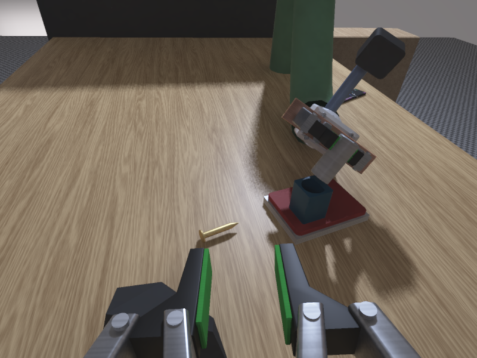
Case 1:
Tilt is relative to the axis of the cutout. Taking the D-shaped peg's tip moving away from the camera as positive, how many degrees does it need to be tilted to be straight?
26°
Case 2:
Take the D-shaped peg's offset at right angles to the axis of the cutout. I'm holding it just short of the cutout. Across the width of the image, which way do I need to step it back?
To the left.
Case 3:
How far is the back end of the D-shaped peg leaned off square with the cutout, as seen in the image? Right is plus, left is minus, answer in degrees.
24°
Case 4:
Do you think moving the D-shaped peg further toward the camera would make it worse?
No
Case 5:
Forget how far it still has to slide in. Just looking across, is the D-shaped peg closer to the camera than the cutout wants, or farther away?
farther away
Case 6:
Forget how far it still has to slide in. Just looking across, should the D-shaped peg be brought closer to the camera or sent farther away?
closer
